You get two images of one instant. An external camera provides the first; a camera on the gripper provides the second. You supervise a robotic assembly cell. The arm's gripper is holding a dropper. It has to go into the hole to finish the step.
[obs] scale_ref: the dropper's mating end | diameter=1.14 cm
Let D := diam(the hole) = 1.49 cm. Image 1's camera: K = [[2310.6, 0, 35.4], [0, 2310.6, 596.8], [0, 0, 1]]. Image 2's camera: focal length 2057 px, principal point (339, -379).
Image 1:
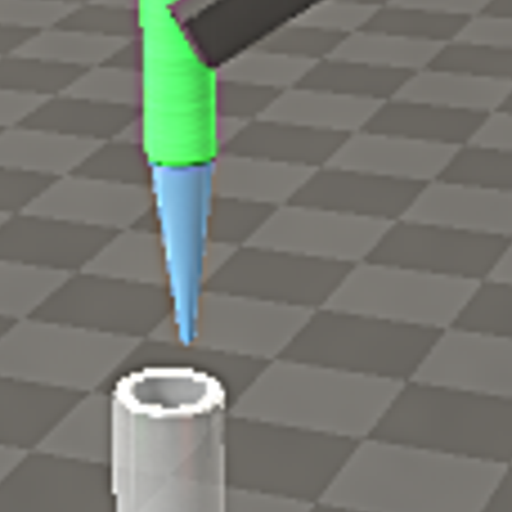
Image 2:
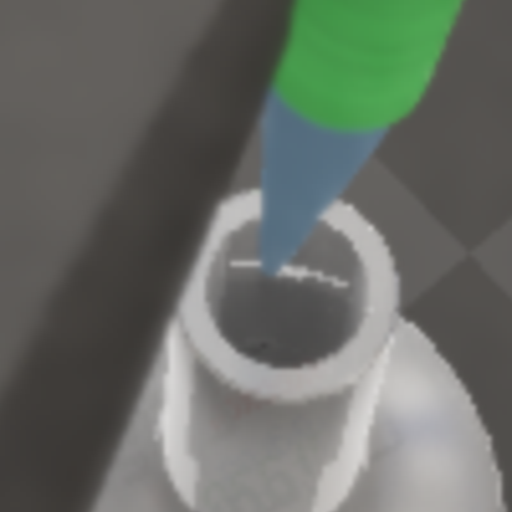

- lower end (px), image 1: (187, 340)
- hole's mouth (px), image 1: (169, 391)
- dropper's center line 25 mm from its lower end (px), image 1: (183, 209)
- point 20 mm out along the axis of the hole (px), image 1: (170, 292)
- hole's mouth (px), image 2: (287, 288)
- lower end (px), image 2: (271, 262)
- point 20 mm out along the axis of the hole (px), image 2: (304, 183)
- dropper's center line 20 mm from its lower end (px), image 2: (311, 152)
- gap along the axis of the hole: 10.7 mm
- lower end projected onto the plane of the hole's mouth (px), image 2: (263, 315)
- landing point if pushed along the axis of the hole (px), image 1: (187, 392)
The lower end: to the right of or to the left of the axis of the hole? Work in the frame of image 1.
right
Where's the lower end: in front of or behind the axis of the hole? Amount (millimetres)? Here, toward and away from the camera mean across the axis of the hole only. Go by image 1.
0.7 mm in front
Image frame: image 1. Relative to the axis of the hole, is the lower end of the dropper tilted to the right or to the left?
right
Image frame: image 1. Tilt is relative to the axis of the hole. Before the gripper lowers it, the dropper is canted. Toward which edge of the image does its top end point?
Left
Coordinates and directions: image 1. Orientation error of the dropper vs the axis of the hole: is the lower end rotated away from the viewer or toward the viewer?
toward
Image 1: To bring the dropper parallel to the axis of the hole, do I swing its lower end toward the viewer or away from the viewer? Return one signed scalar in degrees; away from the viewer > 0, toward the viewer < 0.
4.9
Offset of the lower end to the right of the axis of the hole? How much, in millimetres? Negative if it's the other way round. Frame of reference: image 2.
-1.7
